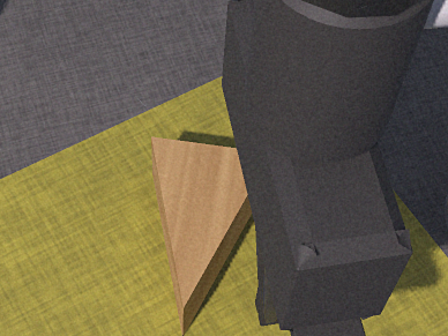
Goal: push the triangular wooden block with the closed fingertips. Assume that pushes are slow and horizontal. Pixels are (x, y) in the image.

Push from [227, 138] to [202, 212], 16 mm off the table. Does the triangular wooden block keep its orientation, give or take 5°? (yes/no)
yes
